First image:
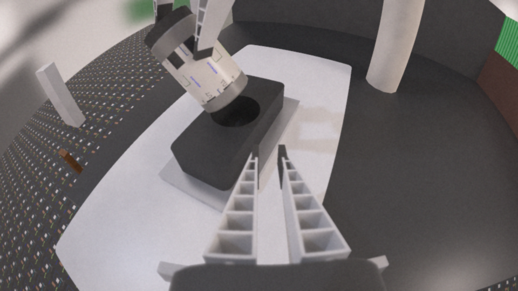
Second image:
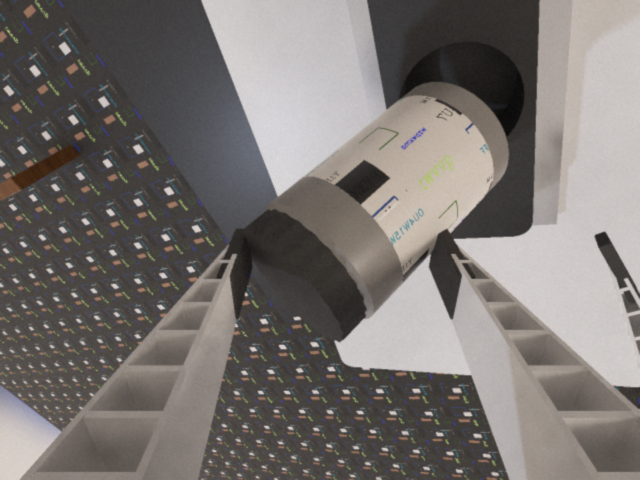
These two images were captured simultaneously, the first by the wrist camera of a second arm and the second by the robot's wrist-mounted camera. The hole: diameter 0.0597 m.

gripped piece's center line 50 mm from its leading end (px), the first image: (197, 60)
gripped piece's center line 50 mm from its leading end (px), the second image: (381, 202)
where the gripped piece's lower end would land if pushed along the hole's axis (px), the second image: (452, 119)
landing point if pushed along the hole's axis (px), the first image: (229, 112)
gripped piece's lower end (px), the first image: (227, 95)
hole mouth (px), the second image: (458, 105)
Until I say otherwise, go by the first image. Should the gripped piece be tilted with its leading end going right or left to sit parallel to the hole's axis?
left
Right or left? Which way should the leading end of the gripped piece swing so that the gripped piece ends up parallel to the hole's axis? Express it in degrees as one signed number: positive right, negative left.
-31
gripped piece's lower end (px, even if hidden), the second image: (450, 138)
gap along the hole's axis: 24.7 mm
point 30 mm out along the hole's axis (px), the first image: (232, 88)
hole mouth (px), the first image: (235, 109)
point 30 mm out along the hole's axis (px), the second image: (457, 129)
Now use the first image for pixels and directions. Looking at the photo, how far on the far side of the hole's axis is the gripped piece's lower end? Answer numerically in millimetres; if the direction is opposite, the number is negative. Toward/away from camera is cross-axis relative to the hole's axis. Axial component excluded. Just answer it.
-3.1
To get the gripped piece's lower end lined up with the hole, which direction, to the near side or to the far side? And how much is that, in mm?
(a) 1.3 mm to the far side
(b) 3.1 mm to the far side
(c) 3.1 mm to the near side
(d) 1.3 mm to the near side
b
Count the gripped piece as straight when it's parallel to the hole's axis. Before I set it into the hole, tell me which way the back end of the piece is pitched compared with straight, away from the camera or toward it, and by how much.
Away from the camera by 15°
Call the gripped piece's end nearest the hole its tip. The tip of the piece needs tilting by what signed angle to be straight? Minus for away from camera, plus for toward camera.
-15°
